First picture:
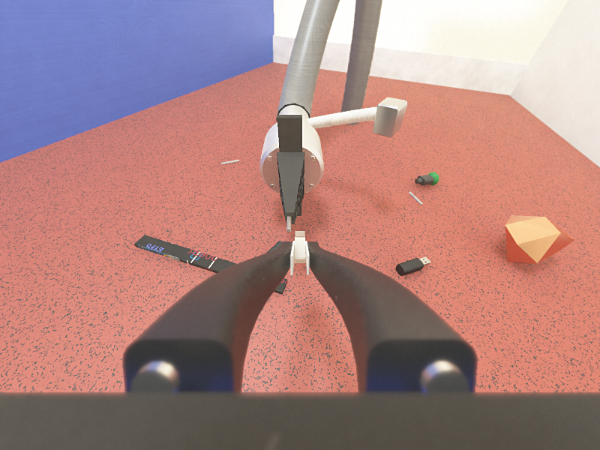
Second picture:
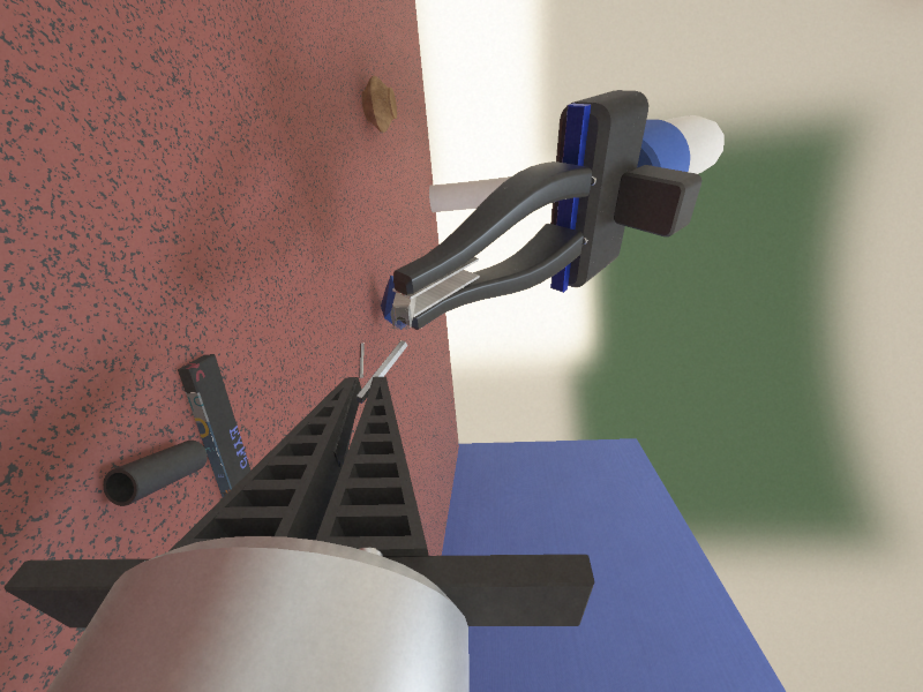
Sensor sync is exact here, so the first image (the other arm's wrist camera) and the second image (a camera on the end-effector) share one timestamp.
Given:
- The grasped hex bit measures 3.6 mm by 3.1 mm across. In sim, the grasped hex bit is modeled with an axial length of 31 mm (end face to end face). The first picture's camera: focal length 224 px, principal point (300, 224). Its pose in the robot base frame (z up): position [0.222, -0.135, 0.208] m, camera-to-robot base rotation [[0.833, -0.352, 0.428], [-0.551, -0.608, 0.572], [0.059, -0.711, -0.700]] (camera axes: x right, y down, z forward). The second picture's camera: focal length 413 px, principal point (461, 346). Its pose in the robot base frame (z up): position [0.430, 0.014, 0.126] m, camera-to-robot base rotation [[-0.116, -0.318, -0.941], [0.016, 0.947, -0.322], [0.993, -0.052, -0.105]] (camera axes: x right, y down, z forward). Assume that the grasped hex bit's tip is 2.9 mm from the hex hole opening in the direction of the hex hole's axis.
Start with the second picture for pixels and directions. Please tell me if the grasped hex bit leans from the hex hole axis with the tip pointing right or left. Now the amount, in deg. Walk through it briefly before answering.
Tip at (403, 343)
30 mm back along its center line: (360, 398)
If it were straight, that would be at (392, 400)
The difference has a component of 31.9 px left
At about 3.11 px/mm, that's 31.9 / 3.11 = 10.3 mm
Its tail end leans asin(10.3 / 30) = 20° that way, so its tip points right
=> 20° right
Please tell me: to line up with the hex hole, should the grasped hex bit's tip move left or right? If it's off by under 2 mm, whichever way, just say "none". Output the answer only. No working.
Left
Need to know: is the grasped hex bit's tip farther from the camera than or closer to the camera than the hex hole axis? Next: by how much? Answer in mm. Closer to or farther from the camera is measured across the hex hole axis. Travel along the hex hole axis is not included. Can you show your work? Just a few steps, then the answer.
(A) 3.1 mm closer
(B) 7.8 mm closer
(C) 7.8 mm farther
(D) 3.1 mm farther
The second picture: tip at (403, 343), hex hole at (400, 321)
The first picture: tip at (288, 230), hex hole at (300, 233)
Let g be the gap along the axis, d the offset away from the second picture's camera, and s the offset to the right in the second picture
s ≈ 2.8 mm
In the second picture it looks 8.0 mm out along the axis: 0.58 g + 0.81 d - 0.01 s = 8.0
In the first picture it looks 2.5 mm out along the axis: 0.76 g - 0.19 d + 0.63 s = 2.5
Solving: g = 2.9 mm, d = 7.8 mm
=> C
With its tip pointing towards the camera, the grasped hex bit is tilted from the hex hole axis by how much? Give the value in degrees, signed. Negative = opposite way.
9
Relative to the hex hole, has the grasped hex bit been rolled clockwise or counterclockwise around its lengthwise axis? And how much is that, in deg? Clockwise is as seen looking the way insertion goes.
Can't tell exactly from this view: probably between 12° counterclockwise and 47° counterclockwise. A closer look or another angle would help.
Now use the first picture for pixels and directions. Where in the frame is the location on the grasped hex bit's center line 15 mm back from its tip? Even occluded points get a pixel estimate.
(289, 222)
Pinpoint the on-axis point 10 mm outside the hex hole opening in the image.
(300, 224)
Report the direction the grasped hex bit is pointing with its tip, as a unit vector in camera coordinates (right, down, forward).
[0.03, 0.43, -0.90]
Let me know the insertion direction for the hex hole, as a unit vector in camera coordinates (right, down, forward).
[0.00, 0.73, -0.68]
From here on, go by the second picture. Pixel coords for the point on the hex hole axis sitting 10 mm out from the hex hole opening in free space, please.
(397, 337)
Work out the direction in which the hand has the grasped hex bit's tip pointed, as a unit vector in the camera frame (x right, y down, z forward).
[0.38, -0.61, 0.70]
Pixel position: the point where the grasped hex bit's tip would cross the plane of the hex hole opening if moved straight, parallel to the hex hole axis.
(404, 339)
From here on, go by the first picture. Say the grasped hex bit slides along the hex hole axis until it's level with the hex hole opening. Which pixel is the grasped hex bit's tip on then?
(288, 233)
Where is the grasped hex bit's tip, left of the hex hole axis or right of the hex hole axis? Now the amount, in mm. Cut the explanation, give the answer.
8.3 mm left
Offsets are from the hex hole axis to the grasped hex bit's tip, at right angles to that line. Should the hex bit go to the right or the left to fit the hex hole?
It should go to the right.
